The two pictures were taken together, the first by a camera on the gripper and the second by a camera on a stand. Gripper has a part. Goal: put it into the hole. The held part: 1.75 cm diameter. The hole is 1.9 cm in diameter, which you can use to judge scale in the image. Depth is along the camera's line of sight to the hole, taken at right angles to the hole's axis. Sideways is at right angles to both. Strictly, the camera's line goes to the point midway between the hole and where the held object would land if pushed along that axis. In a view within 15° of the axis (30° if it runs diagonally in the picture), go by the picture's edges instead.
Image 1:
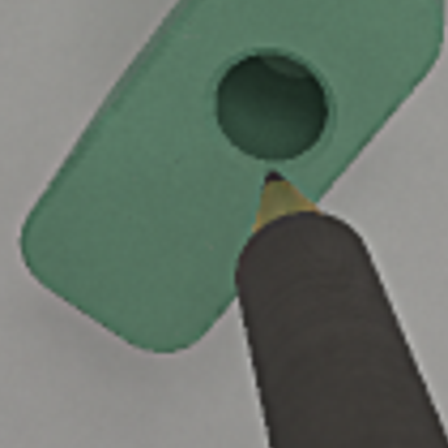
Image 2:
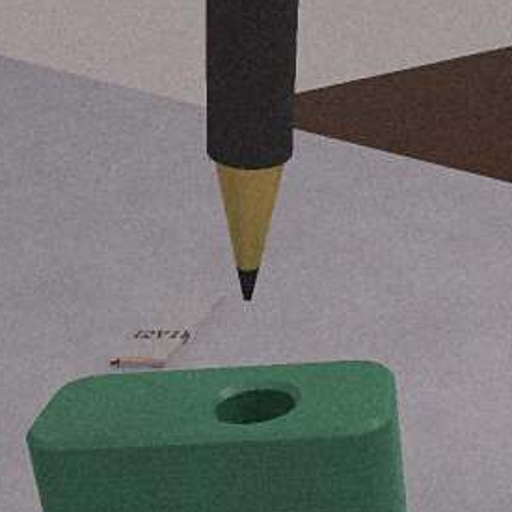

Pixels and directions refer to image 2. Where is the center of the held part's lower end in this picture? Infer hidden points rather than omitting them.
(247, 298)
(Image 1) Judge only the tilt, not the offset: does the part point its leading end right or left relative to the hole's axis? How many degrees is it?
Left, 12°
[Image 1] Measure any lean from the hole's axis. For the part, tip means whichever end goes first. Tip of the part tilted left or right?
Left
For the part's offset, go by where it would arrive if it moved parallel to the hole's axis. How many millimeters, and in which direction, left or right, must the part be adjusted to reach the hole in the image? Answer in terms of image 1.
3.4 mm, left
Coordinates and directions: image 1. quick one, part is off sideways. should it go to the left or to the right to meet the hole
to the left
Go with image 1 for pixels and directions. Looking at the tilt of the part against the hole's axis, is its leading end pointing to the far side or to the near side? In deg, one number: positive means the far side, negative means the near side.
6
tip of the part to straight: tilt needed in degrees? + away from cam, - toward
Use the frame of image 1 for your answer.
-6°
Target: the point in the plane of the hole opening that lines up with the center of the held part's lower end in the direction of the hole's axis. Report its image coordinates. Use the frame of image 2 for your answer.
(262, 405)
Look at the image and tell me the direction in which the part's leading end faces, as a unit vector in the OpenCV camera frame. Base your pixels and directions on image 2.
[-0.06, 0.85, 0.52]
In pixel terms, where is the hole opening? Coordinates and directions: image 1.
(269, 112)
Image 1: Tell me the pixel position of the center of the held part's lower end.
(272, 174)
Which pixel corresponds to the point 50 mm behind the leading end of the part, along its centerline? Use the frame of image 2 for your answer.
(251, 82)
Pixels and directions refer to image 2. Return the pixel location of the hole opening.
(254, 400)
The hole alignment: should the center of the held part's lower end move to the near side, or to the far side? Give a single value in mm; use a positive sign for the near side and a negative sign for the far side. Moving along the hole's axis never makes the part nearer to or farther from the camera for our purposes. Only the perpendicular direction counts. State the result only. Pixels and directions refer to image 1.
-1.3
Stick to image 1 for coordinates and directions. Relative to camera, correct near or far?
Far
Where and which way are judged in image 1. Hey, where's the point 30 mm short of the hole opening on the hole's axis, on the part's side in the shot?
(244, 184)
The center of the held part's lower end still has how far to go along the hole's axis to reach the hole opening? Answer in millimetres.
26.4 mm
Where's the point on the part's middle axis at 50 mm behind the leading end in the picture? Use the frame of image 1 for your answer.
(320, 327)
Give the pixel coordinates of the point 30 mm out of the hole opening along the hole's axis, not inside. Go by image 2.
(236, 279)
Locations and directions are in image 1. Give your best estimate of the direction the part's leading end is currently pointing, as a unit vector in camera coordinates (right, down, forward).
[-0.24, -0.41, 0.88]
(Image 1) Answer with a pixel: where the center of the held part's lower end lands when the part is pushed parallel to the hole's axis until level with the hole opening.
(291, 111)
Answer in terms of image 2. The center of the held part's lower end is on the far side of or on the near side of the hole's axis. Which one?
Near side
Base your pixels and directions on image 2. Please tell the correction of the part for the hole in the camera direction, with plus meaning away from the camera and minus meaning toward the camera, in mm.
+3.2 mm
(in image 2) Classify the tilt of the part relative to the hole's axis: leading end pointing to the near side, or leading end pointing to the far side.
Far side
